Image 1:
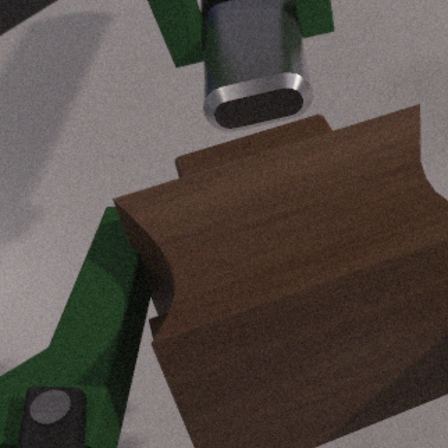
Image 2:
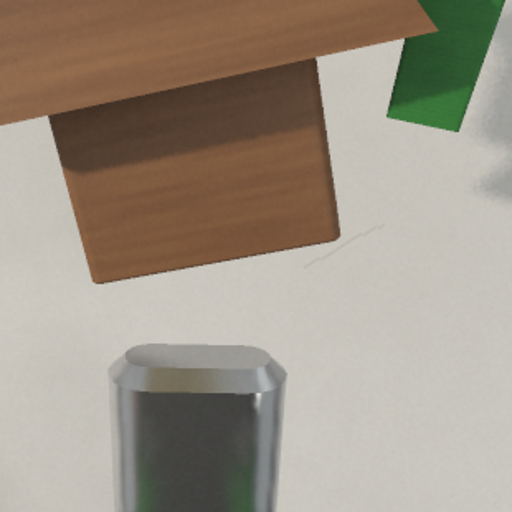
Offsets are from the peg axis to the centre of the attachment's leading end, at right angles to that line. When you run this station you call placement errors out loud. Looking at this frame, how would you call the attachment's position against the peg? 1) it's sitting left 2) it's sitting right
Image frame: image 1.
1

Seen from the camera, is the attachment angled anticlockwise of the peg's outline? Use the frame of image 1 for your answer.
No

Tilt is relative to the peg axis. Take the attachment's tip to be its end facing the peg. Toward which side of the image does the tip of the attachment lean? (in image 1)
Left

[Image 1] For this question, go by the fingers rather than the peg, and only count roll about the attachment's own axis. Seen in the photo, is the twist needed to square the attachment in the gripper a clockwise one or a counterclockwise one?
It's a clockwise twist.

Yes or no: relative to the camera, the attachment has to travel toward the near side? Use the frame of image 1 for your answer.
Yes

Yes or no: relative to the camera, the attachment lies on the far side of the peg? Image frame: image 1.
Yes

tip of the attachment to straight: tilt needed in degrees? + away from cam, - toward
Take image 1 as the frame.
+5°

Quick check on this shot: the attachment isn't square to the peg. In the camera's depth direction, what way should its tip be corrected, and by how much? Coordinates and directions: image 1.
Away from the camera, 5°

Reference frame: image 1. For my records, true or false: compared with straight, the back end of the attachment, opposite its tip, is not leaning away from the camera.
False
